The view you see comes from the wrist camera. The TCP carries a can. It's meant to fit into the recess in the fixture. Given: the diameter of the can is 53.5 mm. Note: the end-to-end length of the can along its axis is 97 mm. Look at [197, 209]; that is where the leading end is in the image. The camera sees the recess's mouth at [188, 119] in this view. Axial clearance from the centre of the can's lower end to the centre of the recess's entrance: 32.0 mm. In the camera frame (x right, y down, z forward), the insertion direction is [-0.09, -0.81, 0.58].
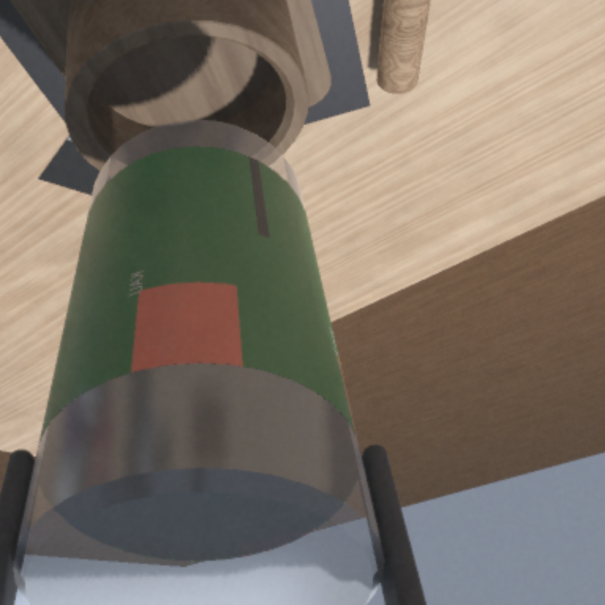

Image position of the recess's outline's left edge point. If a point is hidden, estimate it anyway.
[88, 128]
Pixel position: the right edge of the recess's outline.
[287, 109]
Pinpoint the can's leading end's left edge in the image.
[101, 216]
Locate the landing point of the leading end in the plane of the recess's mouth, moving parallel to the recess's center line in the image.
[188, 118]
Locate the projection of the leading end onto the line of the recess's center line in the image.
[197, 210]
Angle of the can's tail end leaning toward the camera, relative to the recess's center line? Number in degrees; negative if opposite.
20
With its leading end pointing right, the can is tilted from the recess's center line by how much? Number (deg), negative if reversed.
3
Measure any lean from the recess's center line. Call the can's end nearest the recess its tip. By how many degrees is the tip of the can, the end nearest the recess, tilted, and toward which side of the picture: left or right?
3° to the right
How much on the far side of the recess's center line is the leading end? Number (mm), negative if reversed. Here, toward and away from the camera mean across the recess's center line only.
-0.4
